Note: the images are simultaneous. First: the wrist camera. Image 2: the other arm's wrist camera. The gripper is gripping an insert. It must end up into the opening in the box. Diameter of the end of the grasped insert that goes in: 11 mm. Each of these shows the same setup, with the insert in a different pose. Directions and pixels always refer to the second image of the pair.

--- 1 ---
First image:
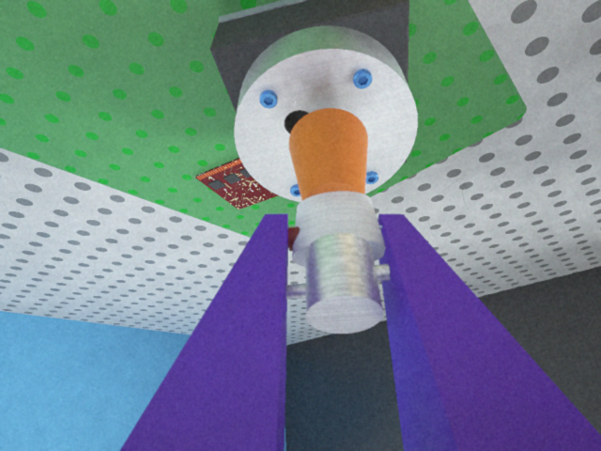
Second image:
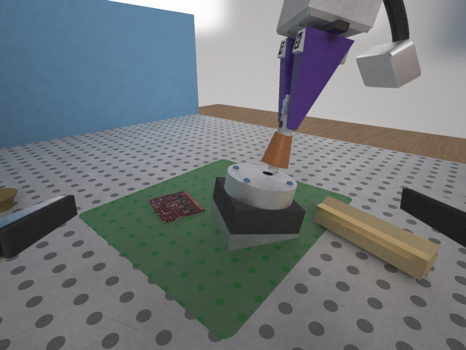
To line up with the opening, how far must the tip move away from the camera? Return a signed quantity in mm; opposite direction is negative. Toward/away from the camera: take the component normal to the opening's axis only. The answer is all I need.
9.6
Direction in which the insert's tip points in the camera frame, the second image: [-0.24, 0.92, 0.31]

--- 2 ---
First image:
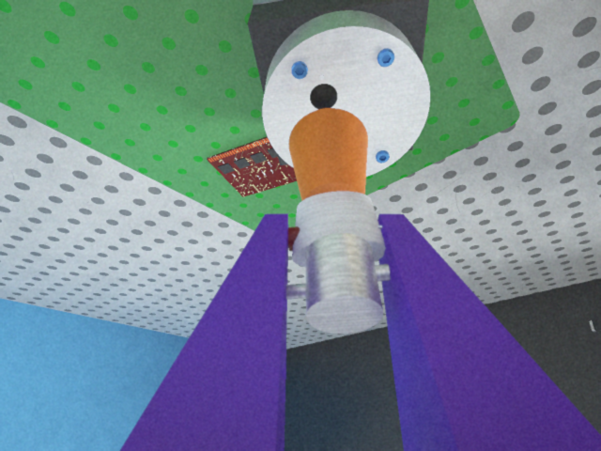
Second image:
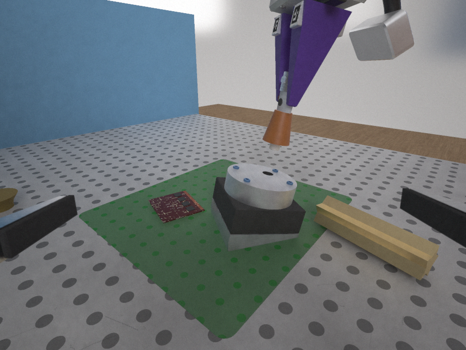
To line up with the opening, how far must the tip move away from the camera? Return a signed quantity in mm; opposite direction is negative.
0.0
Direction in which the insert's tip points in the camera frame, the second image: [-0.19, 0.92, 0.34]

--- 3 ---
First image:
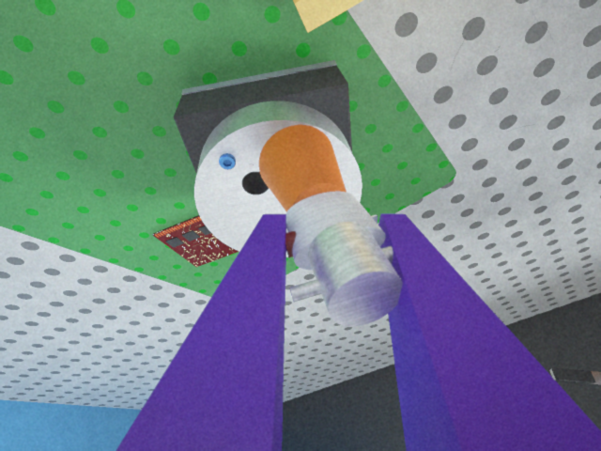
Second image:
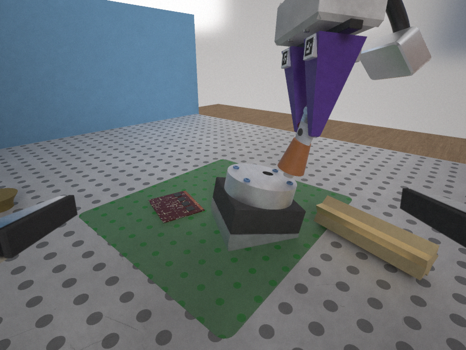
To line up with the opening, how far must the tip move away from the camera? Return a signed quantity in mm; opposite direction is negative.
7.9
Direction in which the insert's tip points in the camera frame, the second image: [-0.26, 0.86, 0.43]
